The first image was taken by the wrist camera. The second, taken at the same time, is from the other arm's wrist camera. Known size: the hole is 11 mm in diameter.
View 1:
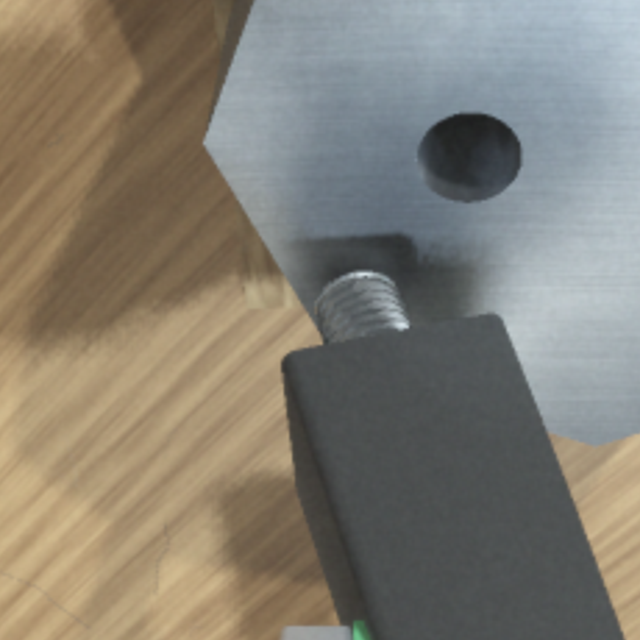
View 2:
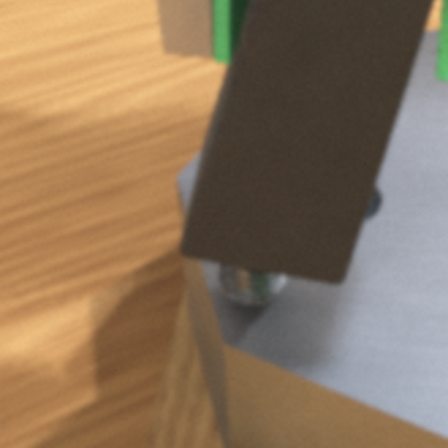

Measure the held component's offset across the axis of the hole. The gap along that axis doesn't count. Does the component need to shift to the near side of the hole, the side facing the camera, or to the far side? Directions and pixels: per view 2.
far
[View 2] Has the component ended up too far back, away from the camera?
No
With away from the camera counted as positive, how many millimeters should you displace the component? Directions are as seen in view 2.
15.9 mm
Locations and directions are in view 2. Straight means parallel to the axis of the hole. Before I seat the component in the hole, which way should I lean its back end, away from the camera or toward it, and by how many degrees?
Away from the camera, by 7 degrees.
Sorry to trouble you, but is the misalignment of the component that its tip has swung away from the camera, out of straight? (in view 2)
Yes
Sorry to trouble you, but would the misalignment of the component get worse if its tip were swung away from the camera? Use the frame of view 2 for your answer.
Yes
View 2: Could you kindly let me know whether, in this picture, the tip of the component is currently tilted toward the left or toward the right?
The tip is tilted toward the left.
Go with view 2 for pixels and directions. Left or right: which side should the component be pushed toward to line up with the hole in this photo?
right
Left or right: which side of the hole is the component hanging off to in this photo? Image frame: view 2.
left
